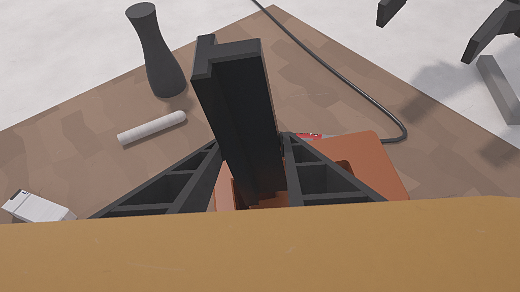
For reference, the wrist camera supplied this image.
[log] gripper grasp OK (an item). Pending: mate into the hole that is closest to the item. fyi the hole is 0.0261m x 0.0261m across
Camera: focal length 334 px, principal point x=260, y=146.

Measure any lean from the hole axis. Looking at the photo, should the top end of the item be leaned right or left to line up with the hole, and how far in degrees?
Right, 5°

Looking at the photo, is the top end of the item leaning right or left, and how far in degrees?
Left, 5°

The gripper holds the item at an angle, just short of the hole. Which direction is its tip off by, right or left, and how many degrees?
Right, 5 degrees

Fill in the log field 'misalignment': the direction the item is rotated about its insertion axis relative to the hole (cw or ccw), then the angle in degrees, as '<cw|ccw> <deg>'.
cw 9

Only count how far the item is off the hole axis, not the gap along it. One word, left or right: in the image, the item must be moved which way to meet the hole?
left
